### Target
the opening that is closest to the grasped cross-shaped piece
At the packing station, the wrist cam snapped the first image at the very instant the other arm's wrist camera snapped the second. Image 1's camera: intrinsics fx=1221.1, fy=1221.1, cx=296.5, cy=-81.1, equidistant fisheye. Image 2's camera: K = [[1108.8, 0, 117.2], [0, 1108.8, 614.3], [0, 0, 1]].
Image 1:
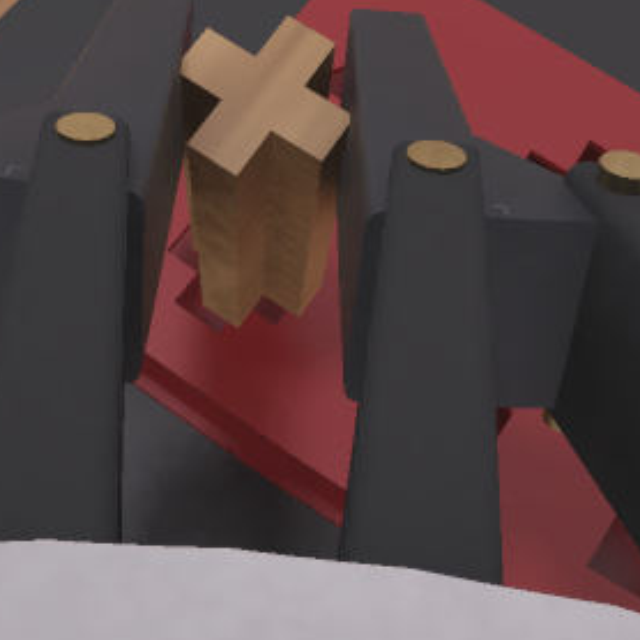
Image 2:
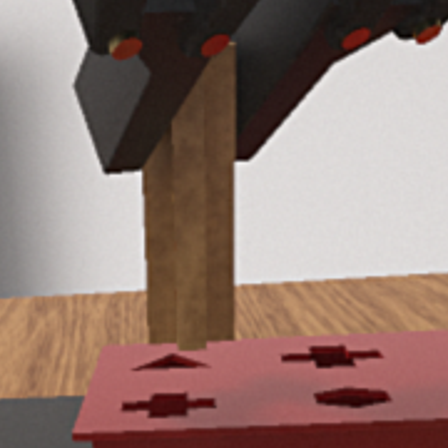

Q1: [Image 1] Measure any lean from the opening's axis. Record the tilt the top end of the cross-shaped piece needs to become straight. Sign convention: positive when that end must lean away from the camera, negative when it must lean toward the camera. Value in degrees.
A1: 3°
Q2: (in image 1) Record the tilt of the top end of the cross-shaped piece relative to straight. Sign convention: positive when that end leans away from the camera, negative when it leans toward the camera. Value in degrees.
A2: -3°
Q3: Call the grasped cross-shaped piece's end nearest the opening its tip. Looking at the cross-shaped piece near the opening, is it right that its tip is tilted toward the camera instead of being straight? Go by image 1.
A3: No
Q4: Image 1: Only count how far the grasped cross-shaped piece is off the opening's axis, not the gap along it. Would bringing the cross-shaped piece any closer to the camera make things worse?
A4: Yes
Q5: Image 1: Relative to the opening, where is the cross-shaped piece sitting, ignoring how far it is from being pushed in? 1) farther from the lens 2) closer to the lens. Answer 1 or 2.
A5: 2
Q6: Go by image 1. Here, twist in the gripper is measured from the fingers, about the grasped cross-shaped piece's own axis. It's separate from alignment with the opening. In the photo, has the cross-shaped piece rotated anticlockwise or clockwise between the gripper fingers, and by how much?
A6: It has rotated 30° clockwise between the fingers.
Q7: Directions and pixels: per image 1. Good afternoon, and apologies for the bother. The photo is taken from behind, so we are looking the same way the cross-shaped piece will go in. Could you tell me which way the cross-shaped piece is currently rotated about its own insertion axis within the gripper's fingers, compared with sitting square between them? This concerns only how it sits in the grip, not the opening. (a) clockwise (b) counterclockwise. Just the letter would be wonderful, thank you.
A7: a
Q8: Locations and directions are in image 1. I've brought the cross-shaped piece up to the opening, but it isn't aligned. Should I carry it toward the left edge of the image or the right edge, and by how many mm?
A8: The left edge, 2.8 mm
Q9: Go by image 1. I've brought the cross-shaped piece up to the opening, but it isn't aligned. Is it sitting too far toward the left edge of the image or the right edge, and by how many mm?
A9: The right edge, 2.8 mm
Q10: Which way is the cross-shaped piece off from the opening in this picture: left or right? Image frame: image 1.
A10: right
